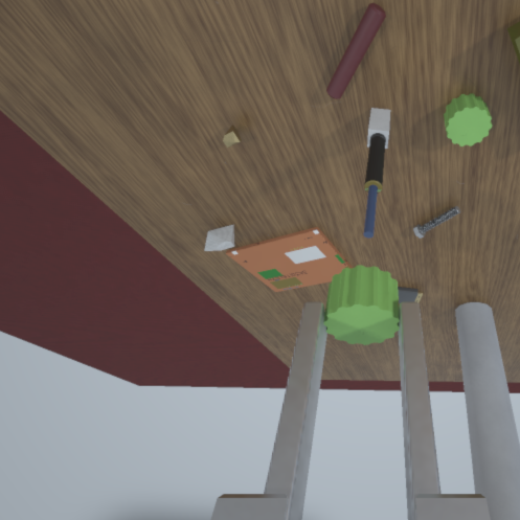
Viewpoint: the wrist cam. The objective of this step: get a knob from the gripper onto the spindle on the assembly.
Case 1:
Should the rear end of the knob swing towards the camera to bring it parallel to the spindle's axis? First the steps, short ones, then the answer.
If it were straight, the knob would be seen about 61° from end-on
It's seen about 54° from end-on
Its rear end leans 61 - 54 = 7° towards the camera, so its leading end points away from the camera
Final answer: no

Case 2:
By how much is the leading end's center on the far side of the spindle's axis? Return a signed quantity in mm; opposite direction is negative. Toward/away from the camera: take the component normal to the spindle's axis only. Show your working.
Leading end at (363, 287), spindle at (368, 234)
Gap along the axis ≈ 27.9 mm
Pushed straight on, it lands at (368, 239)
Its miss has a component of 4.6 px away from the camera
Scale that way ≈ 1.22 px/mm
Offset = 4.6 / 1.22 = 3.8 mm
Final answer: 3.8

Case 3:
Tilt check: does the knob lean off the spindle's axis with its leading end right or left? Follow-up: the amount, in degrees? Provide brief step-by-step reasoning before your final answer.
Leading end at (363, 287)
10 mm back along its center line: (362, 306)
If it were straight, that would be at (361, 308)
The difference has a component of 1.0 px right
At about 2.32 px/mm, that's 1.0 / 2.32 = 0.4 mm
Its rear end leans asin(0.4 / 10) = 2° that way, so its leading end points left
Final answer: left, 2 degrees
